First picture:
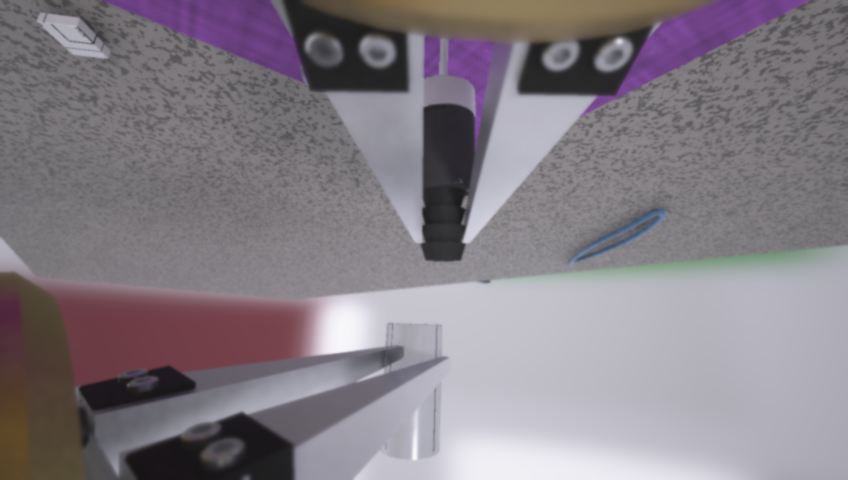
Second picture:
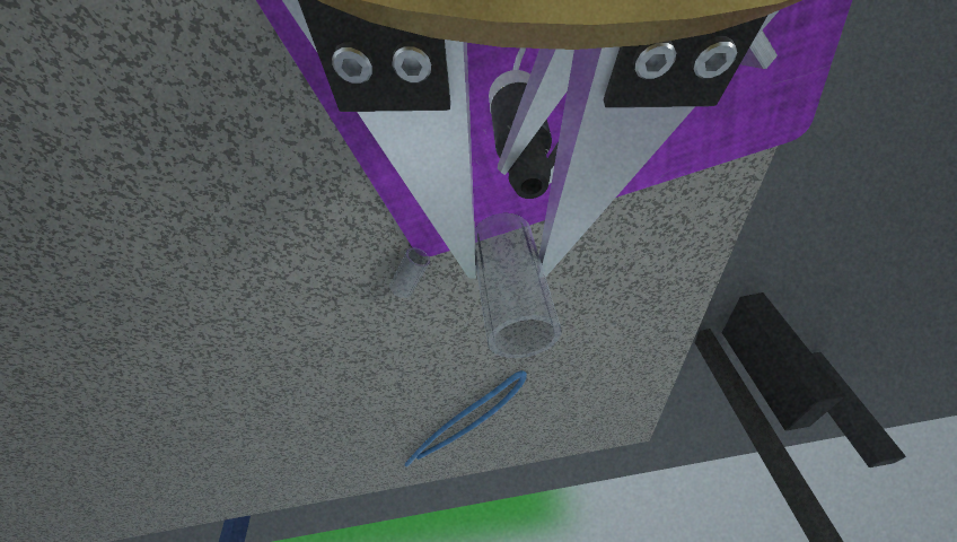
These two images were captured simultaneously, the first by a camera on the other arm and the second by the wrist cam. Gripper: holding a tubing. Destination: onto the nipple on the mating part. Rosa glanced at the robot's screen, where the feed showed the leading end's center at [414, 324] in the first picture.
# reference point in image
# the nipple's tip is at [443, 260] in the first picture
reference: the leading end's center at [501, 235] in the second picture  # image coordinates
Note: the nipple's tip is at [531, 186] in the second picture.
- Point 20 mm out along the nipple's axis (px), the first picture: [443, 323]
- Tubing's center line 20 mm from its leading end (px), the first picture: [412, 387]
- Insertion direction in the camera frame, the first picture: [0.01, -0.99, 0.12]
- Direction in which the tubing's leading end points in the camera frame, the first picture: [0.03, -0.97, 0.25]
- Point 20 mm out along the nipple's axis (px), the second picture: [539, 229]
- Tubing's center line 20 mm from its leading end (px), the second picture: [512, 283]
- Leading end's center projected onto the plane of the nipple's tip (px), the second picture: [496, 189]
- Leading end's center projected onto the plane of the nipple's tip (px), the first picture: [415, 261]

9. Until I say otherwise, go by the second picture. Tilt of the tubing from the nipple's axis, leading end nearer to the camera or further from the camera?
Further

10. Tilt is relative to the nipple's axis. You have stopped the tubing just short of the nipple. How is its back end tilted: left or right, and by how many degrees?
Right, 4.6°

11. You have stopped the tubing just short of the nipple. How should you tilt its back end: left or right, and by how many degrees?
Left, 4.6°

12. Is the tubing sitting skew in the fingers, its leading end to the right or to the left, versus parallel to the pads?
Left

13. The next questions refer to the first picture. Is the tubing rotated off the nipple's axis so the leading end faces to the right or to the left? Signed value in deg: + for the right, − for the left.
1.5
